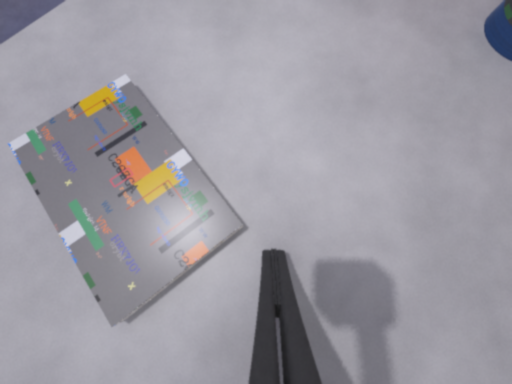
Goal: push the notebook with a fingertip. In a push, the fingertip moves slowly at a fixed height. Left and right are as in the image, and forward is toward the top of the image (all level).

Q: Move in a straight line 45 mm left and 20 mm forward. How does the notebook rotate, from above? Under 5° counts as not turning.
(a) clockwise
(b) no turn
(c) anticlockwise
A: b

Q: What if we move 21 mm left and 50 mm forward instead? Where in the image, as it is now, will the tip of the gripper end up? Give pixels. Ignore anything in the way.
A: (237, 170)

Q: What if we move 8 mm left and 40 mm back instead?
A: (259, 336)

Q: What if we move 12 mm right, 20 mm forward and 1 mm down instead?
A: (292, 219)
